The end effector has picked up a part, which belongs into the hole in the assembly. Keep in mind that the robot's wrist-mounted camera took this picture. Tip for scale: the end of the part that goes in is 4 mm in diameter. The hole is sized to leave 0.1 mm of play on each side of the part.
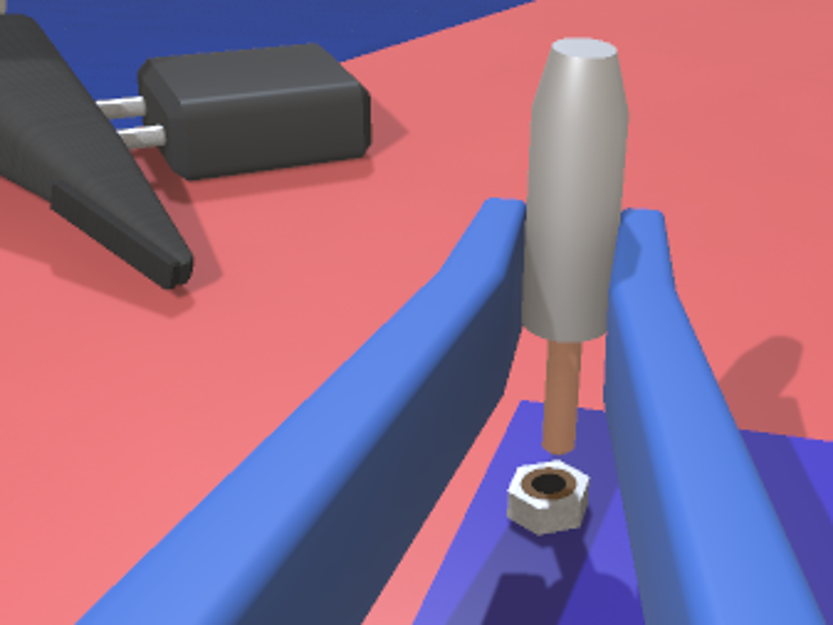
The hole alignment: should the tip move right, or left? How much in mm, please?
Left, 1.0 mm
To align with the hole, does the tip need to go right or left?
Left
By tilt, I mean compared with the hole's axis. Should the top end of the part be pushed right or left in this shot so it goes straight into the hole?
Left.
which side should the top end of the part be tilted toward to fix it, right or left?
left
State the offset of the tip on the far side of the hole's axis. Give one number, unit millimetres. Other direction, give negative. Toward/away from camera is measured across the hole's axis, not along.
0.7
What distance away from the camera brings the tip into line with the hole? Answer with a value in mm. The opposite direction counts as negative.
-0.7
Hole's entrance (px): (548, 483)
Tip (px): (558, 448)
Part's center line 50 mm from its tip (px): (584, 55)
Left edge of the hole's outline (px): (531, 483)
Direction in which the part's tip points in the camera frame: [-0.11, 0.89, 0.44]
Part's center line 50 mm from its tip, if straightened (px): (571, 54)
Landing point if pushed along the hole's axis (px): (557, 480)
